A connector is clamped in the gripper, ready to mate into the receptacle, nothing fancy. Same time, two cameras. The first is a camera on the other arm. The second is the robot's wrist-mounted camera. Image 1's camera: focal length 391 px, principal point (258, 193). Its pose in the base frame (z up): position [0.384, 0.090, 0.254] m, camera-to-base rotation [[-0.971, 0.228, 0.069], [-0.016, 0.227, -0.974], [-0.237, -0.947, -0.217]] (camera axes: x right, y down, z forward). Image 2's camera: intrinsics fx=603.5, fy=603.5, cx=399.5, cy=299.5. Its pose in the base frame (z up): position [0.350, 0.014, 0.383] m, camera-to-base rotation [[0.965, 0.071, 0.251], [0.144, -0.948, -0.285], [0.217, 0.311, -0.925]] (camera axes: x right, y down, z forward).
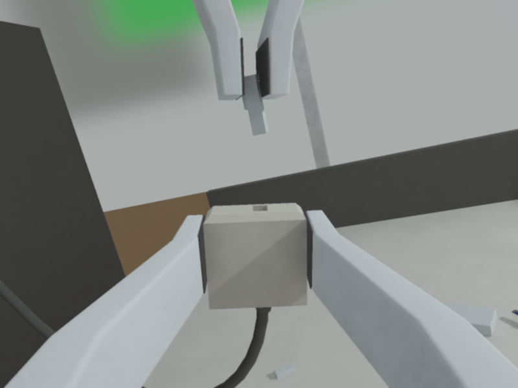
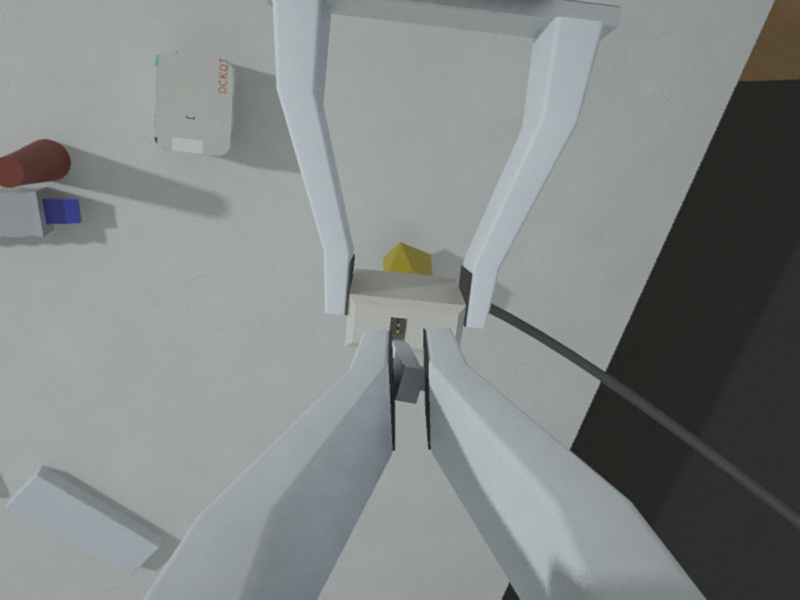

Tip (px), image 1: (261, 133)
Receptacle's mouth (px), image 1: (260, 208)
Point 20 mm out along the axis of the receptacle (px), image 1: (258, 152)
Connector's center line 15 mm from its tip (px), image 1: (252, 88)
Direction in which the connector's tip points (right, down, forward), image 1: [0.20, 0.95, 0.23]
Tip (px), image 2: (396, 353)
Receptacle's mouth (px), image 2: (398, 330)
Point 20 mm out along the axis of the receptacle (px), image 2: (399, 355)
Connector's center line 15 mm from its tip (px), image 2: (407, 378)
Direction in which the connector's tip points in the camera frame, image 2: [-0.18, -0.30, 0.94]
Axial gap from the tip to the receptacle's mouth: 26.8 mm
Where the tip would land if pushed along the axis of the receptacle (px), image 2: (395, 319)
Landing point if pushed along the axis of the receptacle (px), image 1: (263, 210)
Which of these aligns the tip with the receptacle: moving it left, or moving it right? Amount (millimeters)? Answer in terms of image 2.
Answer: Right, 0.7 mm
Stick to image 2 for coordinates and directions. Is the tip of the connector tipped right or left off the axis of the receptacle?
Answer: Left
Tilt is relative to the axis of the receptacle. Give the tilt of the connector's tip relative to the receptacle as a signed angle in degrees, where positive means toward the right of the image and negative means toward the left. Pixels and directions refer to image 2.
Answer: -9°
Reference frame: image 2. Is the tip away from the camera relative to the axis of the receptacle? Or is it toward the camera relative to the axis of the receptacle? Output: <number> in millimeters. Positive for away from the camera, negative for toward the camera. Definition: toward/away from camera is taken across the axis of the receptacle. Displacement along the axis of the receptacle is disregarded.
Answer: -3.3
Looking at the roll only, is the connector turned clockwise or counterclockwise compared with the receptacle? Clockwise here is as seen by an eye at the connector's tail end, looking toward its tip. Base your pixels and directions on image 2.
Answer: Clockwise
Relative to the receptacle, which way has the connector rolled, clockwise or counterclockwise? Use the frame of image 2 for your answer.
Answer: Clockwise
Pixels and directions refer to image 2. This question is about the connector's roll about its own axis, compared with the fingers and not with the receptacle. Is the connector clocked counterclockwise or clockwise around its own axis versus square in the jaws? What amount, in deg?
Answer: Clockwise, 18°
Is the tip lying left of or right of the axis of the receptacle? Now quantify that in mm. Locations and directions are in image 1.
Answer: Right, 1.2 mm
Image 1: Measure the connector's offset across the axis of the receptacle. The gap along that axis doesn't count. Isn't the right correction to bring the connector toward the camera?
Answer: No
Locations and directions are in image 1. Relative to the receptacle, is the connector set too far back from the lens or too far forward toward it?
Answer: Too far forward toward the lens, 3.2 mm.
